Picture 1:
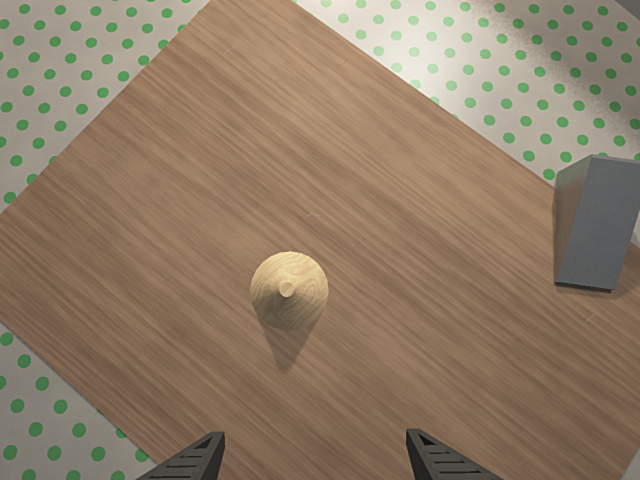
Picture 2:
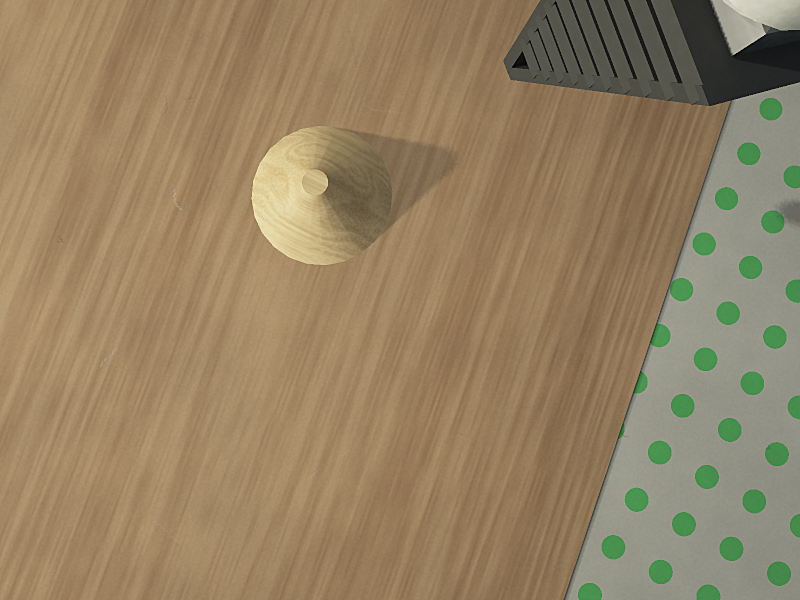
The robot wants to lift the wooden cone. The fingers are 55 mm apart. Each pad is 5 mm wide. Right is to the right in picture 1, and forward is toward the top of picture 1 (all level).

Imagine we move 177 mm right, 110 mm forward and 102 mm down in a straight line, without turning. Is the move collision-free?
No
